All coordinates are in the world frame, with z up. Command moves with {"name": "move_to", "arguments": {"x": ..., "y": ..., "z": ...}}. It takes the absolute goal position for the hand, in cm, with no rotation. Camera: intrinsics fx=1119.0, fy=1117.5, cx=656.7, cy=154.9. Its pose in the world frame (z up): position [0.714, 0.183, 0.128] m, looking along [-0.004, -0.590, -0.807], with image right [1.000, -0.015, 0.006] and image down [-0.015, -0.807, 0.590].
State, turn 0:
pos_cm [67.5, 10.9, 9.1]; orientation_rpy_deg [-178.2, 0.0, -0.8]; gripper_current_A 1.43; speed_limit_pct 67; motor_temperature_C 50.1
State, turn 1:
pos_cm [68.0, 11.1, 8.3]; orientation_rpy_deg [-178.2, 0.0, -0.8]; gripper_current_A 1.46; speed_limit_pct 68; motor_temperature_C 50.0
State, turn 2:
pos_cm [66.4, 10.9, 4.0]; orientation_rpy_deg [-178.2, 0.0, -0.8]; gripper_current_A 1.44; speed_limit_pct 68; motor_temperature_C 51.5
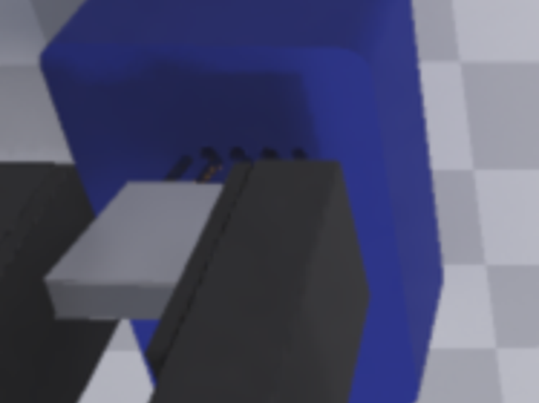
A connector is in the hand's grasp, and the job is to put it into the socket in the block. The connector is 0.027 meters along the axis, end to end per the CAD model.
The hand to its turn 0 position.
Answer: {"name": "move_to", "arguments": {"x": 67.5, "y": 10.9, "z": 9.1}}
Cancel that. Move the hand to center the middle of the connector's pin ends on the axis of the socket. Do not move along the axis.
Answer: {"name": "move_to", "arguments": {"x": 66.6, "y": 10.9, "z": 4.0}}
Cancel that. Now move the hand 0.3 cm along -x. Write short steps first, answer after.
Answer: Now at [66.4, 10.9, 4.0]
Move by [-0.3, 0.0, 0.0]
x: 66.4 - 0.3 = 66.1
y: 10.9 + 0.0 = 10.9
z: 4.0 + 0.0 = 4.0
Answer: {"name": "move_to", "arguments": {"x": 66.1, "y": 10.9, "z": 4.0}}
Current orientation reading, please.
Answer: [-178.2, 0.0, -0.8]
